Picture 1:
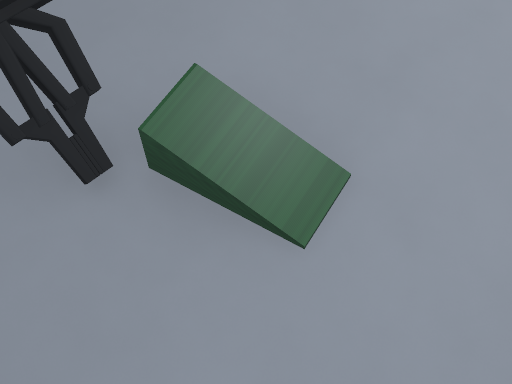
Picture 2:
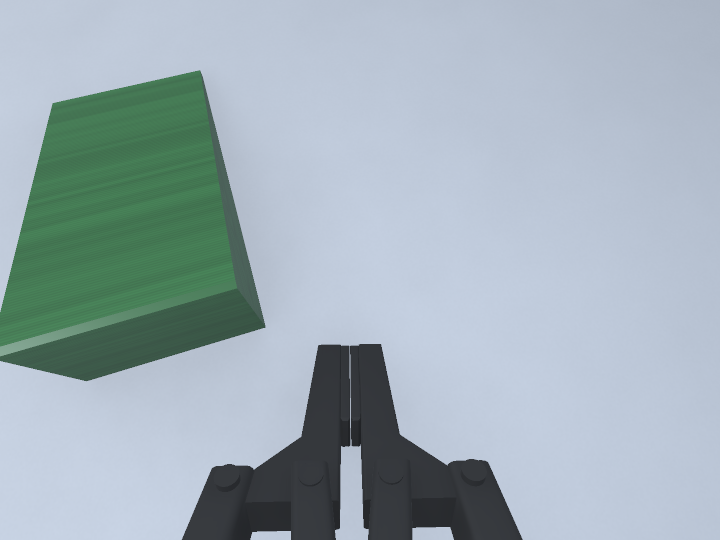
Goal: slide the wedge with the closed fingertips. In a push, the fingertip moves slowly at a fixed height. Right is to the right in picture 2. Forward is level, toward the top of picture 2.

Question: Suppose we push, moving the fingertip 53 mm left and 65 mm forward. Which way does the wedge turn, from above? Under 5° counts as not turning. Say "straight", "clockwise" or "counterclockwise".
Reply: counterclockwise
